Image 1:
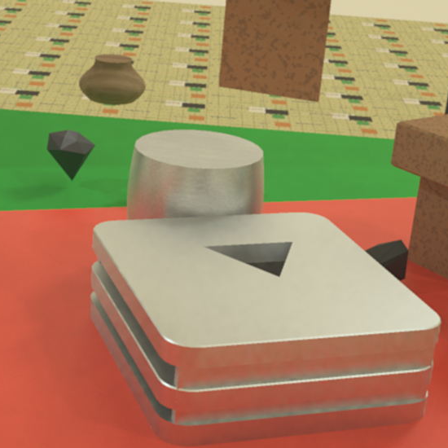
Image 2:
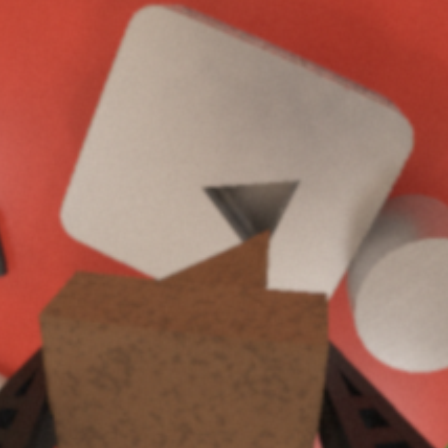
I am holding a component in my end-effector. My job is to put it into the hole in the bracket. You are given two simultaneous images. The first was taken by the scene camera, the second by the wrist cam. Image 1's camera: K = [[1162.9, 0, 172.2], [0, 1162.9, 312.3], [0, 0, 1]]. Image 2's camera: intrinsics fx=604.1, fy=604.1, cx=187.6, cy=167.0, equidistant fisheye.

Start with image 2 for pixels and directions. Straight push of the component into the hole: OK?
No. Twist the component 22.5° clockwise, as seen from its rear end. Then push it straight in.
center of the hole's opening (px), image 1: (258, 254)
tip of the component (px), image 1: (276, 88)
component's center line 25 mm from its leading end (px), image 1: (284, 7)
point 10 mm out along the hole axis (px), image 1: (261, 226)
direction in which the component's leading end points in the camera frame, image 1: [-0.07, 0.90, 0.42]
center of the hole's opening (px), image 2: (253, 211)
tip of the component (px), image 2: (229, 287)
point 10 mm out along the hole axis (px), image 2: (249, 221)
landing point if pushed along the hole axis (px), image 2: (253, 211)
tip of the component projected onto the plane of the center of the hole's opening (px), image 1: (258, 254)
